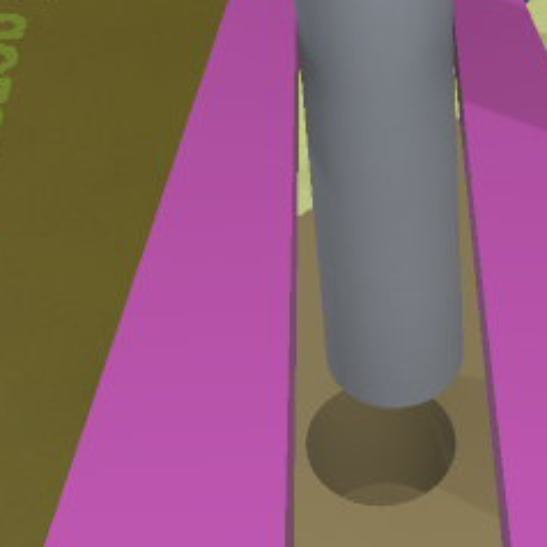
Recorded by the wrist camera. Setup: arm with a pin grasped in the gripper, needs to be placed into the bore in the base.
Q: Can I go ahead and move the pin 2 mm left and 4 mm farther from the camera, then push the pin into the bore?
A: No. That move goes the wrong way. Move the pin 2 mm left and 4 mm closer to the camera. Then push it straight in.
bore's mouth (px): [380, 441]
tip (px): [394, 351]
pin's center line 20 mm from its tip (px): [384, 187]
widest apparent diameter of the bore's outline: 150 px
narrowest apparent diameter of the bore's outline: 124 px
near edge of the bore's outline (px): [383, 506]
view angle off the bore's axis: 39°
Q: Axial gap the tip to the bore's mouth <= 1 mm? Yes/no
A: no
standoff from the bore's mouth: 7 mm
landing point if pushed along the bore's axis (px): [396, 402]
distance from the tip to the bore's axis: 4 mm
